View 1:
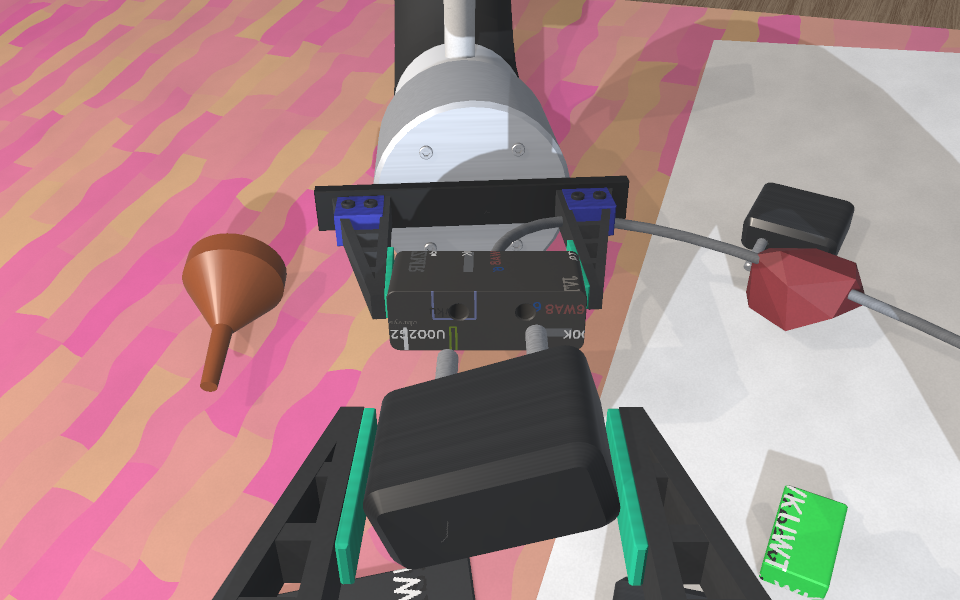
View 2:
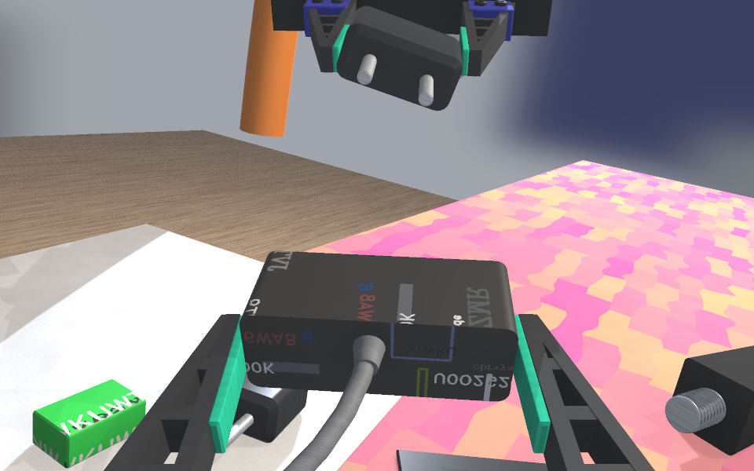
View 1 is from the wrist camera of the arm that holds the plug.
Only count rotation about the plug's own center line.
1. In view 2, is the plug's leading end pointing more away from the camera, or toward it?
Toward
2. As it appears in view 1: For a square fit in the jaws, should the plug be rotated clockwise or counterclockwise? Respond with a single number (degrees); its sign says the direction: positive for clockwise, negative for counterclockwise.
18.5
